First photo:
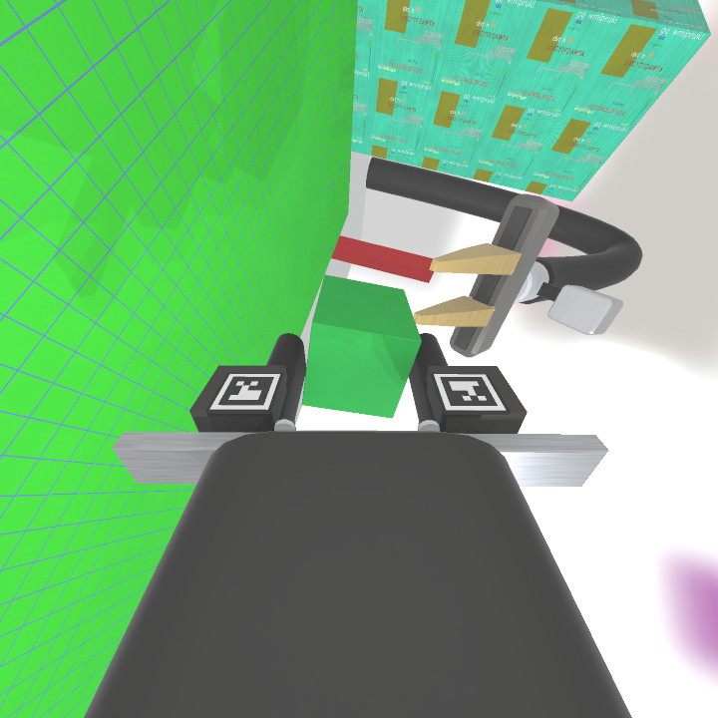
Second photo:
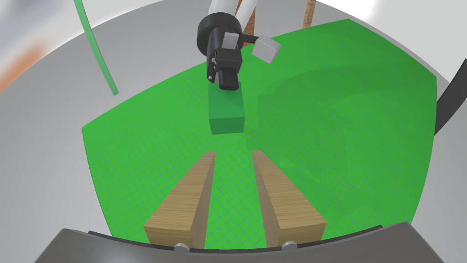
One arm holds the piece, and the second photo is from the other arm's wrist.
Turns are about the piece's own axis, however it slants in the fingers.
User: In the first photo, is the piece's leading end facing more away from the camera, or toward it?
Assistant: away
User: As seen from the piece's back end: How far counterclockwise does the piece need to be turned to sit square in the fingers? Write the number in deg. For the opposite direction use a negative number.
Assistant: 11
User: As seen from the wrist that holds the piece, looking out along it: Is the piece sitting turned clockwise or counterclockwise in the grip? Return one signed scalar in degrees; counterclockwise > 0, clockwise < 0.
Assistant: -11
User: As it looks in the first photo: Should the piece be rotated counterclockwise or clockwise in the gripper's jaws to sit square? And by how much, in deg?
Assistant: 11° counterclockwise
